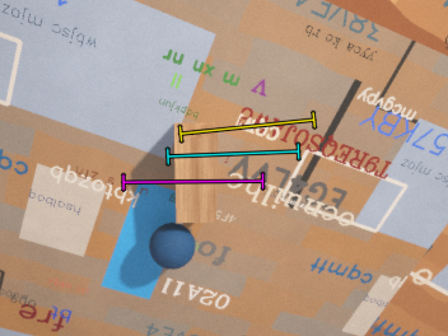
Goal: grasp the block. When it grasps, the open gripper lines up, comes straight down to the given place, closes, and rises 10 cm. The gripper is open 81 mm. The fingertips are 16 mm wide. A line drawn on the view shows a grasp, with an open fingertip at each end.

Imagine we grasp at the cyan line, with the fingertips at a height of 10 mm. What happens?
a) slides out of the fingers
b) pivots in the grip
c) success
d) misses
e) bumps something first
c
